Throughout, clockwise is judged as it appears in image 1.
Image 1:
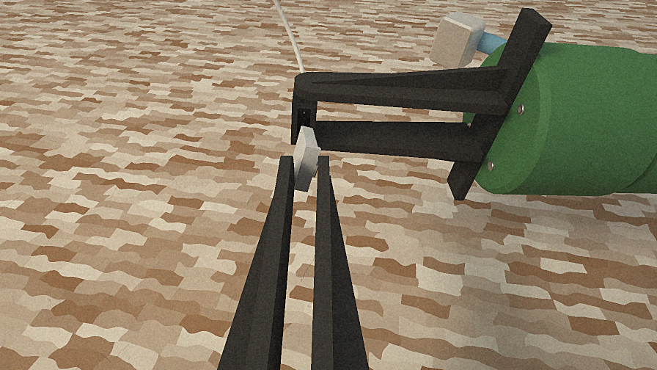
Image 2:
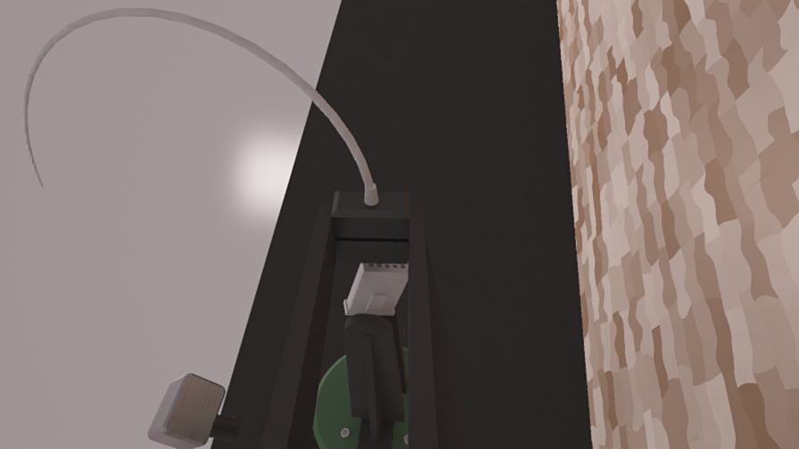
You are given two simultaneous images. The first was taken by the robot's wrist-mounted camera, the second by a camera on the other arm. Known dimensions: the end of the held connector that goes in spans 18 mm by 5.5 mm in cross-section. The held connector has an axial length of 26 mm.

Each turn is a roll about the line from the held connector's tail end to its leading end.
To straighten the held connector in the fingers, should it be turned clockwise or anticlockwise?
anticlockwise

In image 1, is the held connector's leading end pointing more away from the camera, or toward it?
away

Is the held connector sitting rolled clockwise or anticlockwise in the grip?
clockwise
